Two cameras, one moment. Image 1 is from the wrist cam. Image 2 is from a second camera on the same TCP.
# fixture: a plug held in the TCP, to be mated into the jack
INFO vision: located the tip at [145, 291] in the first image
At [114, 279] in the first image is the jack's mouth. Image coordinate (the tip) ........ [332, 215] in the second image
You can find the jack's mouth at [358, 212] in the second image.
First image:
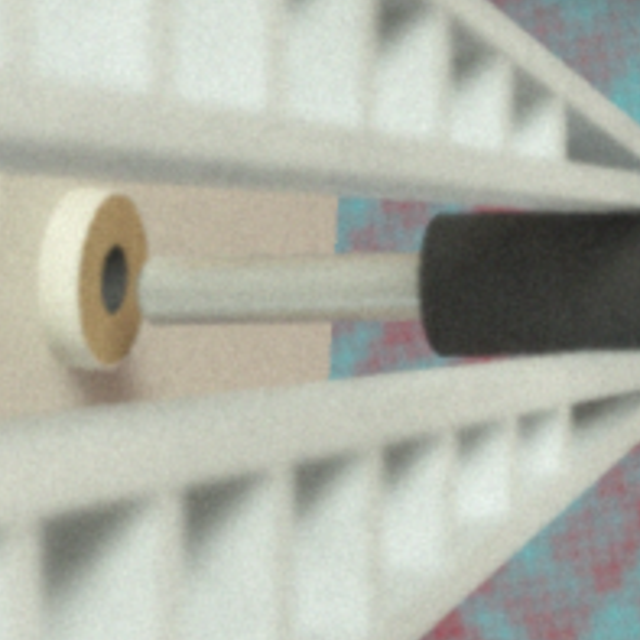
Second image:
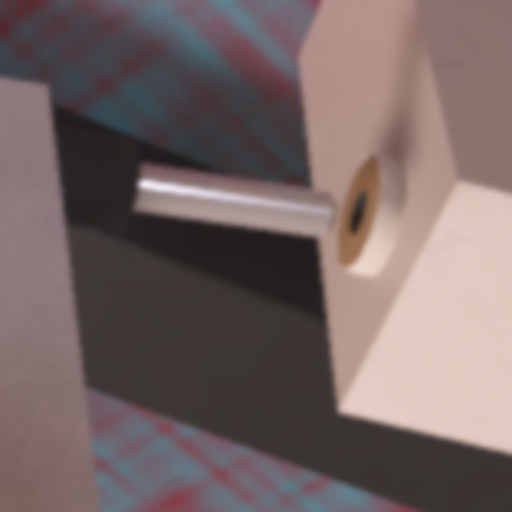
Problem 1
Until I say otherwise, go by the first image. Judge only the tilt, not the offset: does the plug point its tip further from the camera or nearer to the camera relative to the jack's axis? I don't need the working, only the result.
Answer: further
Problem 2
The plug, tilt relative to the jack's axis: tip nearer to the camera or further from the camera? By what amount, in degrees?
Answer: further, 4 degrees
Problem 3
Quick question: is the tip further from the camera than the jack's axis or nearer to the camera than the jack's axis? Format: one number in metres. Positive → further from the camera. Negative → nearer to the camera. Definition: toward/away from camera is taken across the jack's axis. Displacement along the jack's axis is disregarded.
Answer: -0.0023
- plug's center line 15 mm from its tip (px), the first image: [392, 286]
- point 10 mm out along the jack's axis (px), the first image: [279, 286]
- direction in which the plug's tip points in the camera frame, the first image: [-0.99, 0.03, 0.13]
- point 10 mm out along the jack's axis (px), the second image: [250, 185]
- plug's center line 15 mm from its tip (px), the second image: [163, 190]
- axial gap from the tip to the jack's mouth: 0.0029 m
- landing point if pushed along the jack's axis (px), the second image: [363, 223]
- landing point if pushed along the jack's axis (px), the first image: [97, 289]
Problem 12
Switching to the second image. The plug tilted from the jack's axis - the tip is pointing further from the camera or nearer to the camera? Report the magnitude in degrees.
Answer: further, 1 degree
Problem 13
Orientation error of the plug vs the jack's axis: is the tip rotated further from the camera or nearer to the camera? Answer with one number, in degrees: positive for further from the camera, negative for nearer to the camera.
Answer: 1
